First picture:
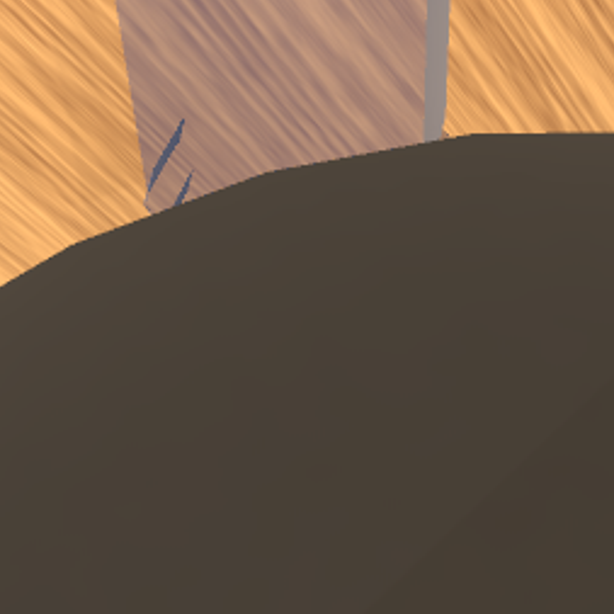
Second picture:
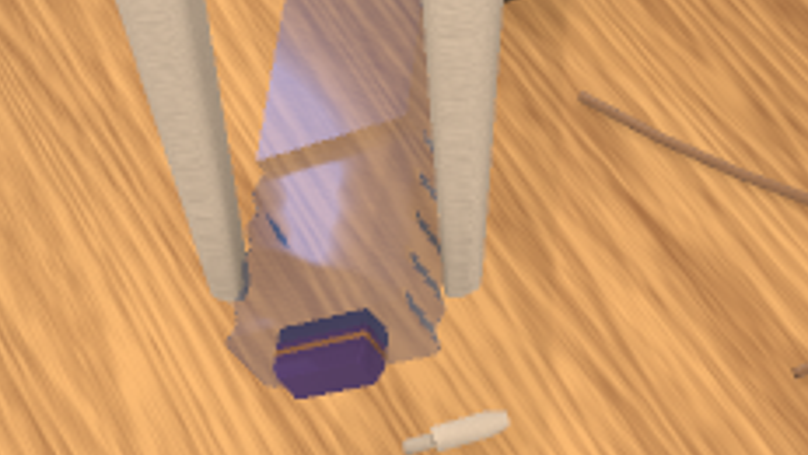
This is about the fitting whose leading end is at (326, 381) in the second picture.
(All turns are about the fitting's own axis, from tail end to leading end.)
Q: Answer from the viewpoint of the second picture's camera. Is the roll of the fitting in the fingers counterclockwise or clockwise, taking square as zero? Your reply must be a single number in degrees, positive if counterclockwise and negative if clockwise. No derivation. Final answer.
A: +19
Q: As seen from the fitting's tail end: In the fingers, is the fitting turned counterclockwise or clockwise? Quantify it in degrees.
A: 19 degrees clockwise
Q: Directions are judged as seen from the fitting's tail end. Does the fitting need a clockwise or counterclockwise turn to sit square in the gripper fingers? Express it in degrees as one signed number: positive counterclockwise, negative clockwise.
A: +19
